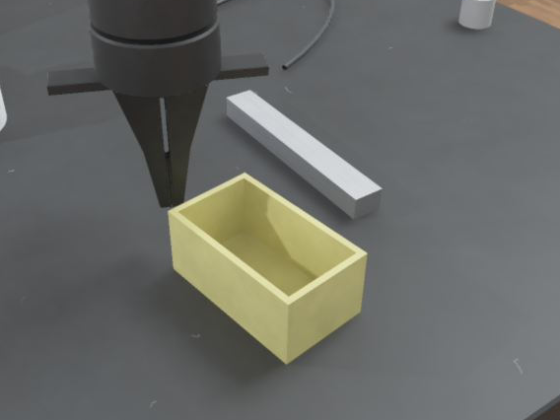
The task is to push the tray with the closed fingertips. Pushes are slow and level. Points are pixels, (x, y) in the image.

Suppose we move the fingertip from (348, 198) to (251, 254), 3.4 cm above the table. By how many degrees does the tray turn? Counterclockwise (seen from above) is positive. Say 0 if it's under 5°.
0
